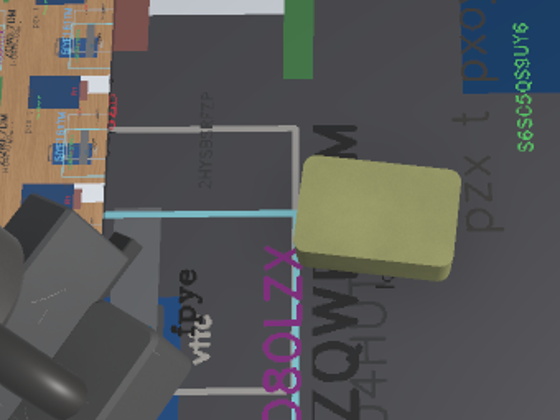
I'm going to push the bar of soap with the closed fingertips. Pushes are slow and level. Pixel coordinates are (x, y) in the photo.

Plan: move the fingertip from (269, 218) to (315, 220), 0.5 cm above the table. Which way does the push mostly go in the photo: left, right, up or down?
right

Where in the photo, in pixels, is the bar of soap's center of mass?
(377, 219)

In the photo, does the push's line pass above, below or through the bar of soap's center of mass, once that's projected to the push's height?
Through it

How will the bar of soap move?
It slides along with almost no turn.
